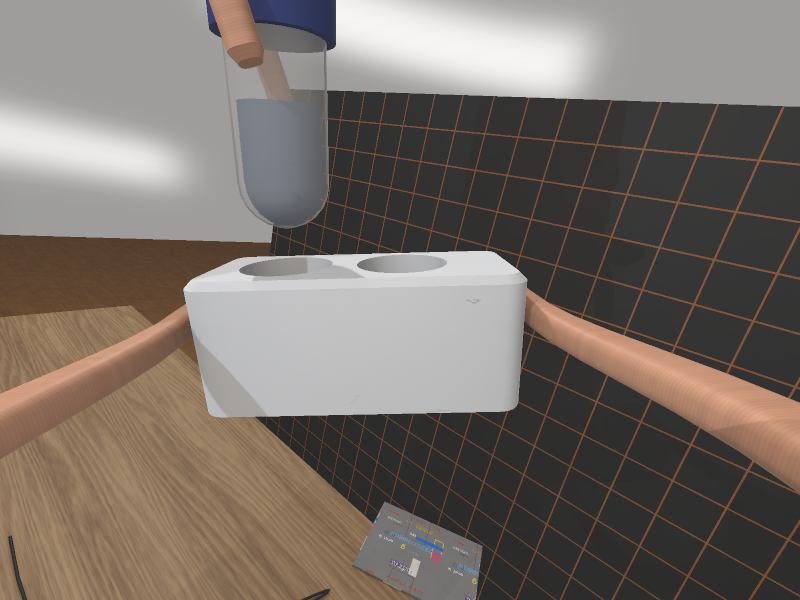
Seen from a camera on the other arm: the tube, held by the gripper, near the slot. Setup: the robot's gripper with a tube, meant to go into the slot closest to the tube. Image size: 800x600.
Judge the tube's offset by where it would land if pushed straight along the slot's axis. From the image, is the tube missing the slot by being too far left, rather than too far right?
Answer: No
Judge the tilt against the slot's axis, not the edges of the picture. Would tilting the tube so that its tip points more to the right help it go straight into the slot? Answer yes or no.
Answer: yes
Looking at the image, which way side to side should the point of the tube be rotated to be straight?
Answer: Right
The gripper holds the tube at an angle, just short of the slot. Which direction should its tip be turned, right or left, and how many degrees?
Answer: Right, 3 degrees
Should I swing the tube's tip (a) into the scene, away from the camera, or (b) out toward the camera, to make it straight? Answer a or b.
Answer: b
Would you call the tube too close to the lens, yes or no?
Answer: No
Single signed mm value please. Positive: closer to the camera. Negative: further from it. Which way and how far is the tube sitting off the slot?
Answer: -6.9
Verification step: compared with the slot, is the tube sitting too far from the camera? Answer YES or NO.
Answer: YES
